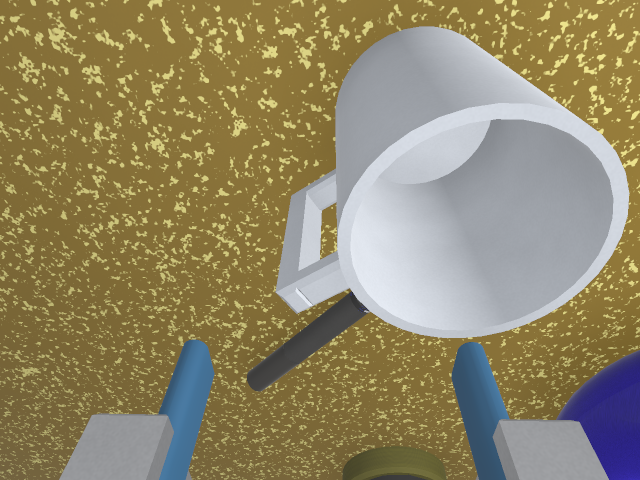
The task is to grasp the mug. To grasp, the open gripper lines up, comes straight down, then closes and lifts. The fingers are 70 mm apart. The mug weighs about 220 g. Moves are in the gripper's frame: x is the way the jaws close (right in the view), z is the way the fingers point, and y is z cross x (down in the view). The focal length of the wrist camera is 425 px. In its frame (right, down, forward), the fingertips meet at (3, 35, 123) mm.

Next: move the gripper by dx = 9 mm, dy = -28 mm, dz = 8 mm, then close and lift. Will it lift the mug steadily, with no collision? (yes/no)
no

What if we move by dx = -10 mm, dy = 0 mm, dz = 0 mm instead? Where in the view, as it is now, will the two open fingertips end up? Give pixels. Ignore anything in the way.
(179, 358) and (420, 361)

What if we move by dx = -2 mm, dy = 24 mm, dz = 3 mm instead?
(218, 400) and (433, 403)

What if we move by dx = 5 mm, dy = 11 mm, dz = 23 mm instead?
(246, 327) and (448, 329)

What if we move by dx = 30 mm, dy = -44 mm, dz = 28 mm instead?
(313, 178) and (564, 177)
